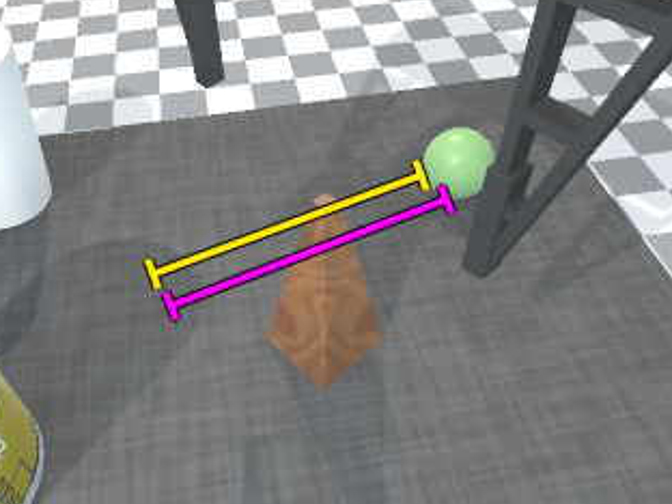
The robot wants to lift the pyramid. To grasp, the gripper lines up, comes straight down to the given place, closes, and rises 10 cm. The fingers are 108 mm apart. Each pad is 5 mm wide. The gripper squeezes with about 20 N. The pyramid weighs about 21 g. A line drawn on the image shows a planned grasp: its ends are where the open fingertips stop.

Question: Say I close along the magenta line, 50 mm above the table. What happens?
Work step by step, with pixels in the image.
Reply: Open fingertips: [170, 305] and [446, 199]
Way in: clear.
The fingers overlap it by 25 mm from their tips.
Width at the pads: 16 mm
Once gripped, the pads press on it about 15° from head-on.
Weight: about 21 g
Center of mass: [324, 304], 4 mm horizontally from the middle of where it's gripped
The pads can hold that.
Answer: It's held firmly, and lifts cleanly.
